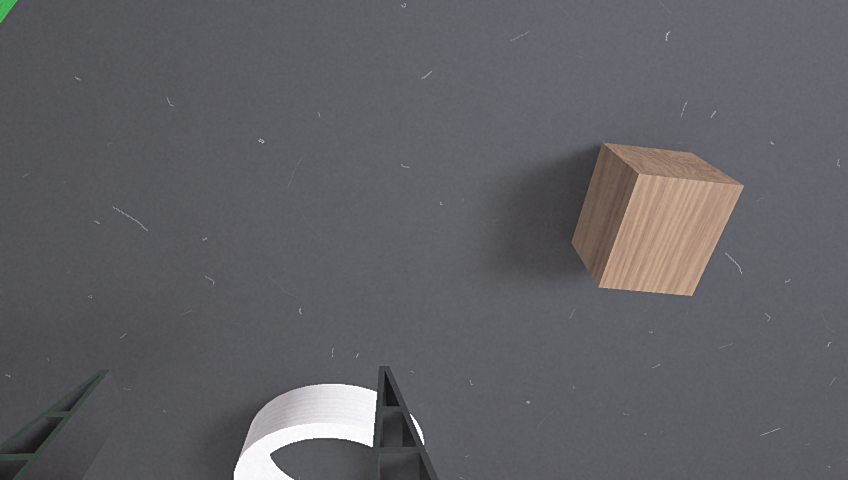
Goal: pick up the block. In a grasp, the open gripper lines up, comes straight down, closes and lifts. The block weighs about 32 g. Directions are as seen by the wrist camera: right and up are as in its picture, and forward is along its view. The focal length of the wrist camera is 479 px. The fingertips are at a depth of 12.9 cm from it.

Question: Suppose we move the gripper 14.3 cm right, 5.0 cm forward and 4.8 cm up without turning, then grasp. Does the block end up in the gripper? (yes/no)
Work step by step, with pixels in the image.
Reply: Open fingertips: (588, 218) and (772, 217)
Their height above the table: 1.8 cm
Way in: clear.
The fingers overlap it by 1.5 cm from their tips.
Width at the pads: 3.5 cm
Once gripped, the pads press on it head-on.
Weight: about 32 g
Center of mass: (646, 218), 0.1 cm horizontally from the middle of where it's gripped
The pads can hold that.
Answer: yes

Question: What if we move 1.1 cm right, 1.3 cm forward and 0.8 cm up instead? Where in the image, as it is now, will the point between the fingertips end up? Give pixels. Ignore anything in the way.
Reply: (302, 345)

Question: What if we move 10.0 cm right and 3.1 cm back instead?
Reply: (683, 435)

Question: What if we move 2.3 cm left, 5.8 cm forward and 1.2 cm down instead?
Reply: (245, 373)

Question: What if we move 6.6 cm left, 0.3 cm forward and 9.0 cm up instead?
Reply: (15, 60)
